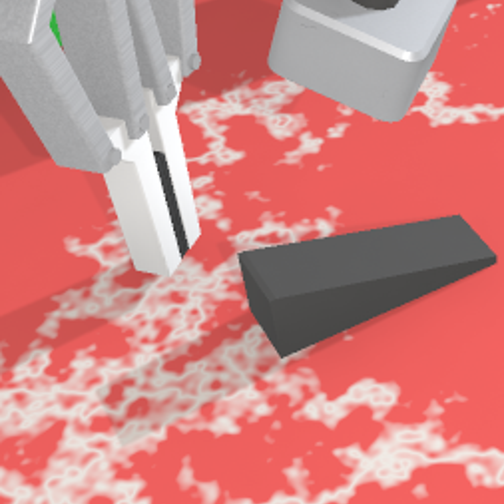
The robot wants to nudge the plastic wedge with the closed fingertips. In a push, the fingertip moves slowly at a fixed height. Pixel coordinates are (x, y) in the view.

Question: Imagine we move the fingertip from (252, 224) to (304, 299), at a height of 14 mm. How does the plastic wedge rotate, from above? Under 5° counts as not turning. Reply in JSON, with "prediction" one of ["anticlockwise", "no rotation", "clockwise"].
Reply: {"prediction": "anticlockwise"}
